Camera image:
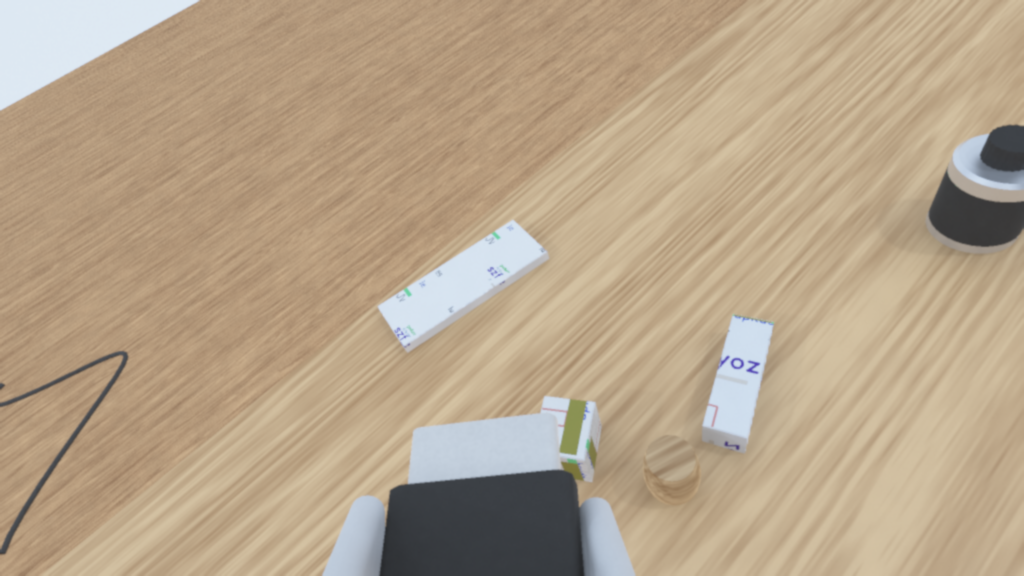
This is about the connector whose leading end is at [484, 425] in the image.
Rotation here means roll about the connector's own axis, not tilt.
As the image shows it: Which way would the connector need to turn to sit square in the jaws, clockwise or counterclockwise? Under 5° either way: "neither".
Clockwise
